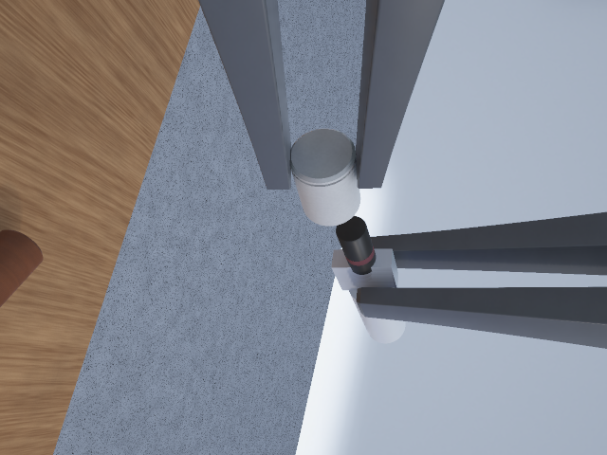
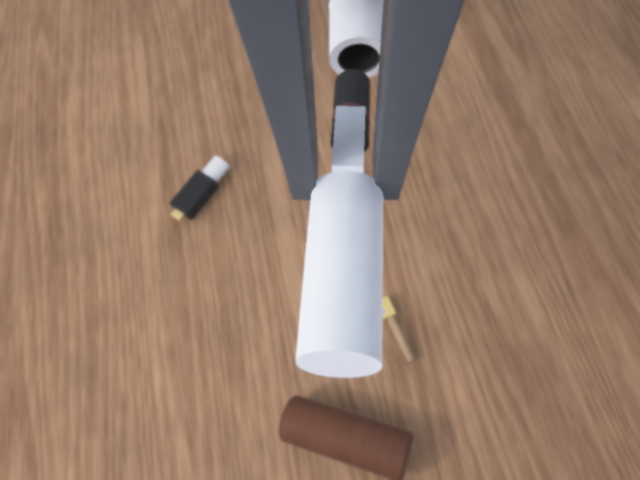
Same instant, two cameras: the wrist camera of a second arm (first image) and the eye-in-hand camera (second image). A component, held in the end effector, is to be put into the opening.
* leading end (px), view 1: [350, 228]
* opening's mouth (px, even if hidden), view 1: [331, 200]
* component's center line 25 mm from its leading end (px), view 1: [363, 264]
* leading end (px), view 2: [352, 82]
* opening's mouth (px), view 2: [358, 59]
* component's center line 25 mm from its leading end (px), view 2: [349, 148]
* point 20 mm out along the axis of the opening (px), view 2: [360, 111]
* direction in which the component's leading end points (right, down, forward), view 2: [0.06, -0.86, 0.51]
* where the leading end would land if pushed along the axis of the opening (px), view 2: [351, 46]
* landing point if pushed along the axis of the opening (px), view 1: [347, 206]

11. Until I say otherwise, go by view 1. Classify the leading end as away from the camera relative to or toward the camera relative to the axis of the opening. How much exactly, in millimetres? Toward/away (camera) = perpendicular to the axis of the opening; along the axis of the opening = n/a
toward, 3.4 mm

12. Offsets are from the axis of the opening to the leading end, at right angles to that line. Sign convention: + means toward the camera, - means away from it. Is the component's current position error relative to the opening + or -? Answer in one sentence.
The error is +.

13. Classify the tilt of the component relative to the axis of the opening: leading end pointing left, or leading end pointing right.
left

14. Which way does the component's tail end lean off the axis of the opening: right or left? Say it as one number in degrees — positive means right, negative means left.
+6

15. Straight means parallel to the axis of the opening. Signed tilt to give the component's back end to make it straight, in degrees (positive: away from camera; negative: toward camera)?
+5°

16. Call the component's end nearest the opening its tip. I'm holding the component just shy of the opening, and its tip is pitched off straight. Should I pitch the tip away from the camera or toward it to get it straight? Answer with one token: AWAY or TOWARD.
TOWARD

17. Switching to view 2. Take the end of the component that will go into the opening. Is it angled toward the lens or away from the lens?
Away from the lens

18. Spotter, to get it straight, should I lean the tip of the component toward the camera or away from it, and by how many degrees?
Toward the camera, 7°
